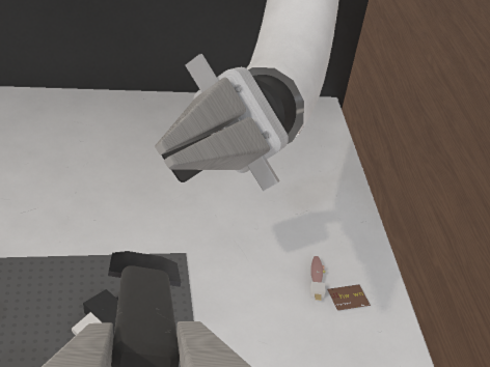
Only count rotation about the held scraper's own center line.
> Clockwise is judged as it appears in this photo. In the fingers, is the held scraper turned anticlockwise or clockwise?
clockwise
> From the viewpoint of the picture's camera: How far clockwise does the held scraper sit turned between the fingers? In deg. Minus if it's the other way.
9.7
